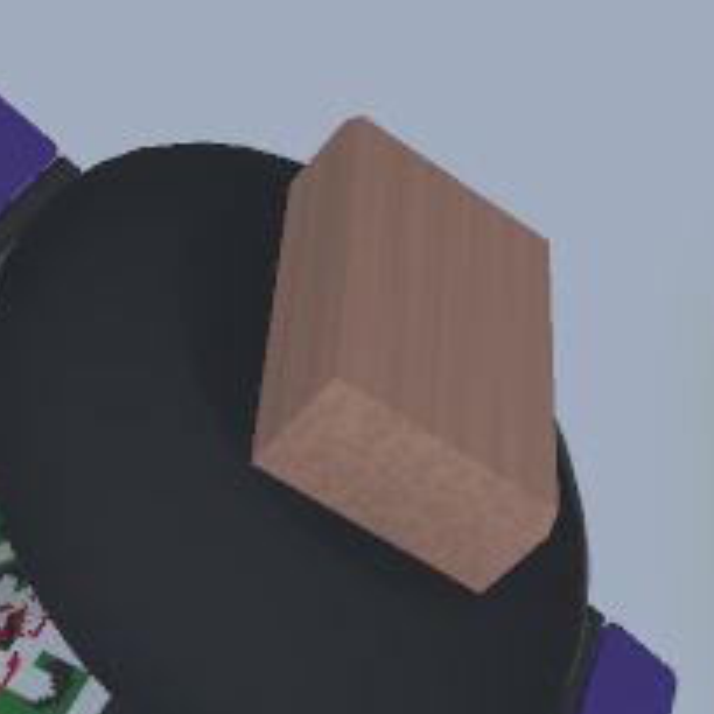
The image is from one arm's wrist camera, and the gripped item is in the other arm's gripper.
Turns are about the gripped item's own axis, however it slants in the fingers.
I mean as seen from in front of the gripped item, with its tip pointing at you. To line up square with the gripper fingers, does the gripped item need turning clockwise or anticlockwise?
clockwise
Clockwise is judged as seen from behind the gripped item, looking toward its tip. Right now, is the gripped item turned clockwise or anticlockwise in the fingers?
clockwise
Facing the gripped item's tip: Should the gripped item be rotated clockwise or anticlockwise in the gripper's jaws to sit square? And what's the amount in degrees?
clockwise, 16 degrees
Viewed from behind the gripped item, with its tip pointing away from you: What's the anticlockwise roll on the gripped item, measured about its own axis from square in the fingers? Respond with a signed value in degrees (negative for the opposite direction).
-16
